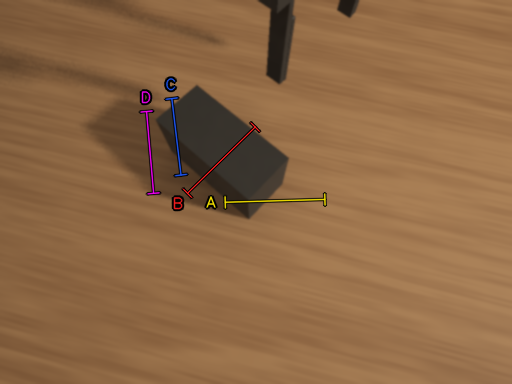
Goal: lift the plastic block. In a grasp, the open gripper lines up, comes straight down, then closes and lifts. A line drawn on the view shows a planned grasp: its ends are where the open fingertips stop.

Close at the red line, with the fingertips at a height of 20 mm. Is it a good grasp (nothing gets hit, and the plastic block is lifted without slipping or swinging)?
Yes.
